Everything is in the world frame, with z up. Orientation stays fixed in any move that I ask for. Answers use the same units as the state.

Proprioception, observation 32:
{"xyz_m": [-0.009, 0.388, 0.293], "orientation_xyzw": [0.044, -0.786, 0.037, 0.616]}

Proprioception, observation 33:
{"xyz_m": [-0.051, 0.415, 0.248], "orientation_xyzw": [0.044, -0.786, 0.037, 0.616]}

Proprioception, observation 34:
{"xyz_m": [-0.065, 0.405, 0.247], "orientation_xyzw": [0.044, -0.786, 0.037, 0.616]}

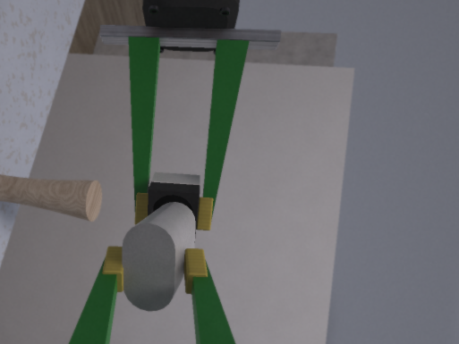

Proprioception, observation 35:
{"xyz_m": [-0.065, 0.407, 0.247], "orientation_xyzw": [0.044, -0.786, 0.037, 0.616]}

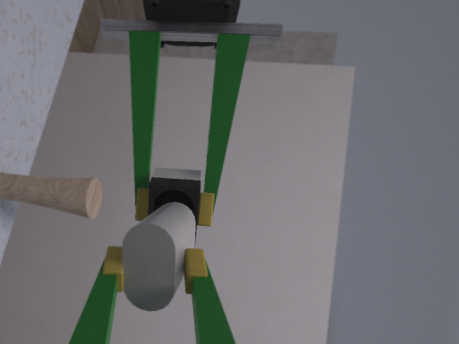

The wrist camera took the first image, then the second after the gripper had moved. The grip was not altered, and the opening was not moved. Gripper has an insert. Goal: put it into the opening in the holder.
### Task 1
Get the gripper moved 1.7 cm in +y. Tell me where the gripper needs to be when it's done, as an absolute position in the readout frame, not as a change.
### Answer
[-0.065, 0.424, 0.247]

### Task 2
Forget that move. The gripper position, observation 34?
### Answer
[-0.065, 0.405, 0.247]
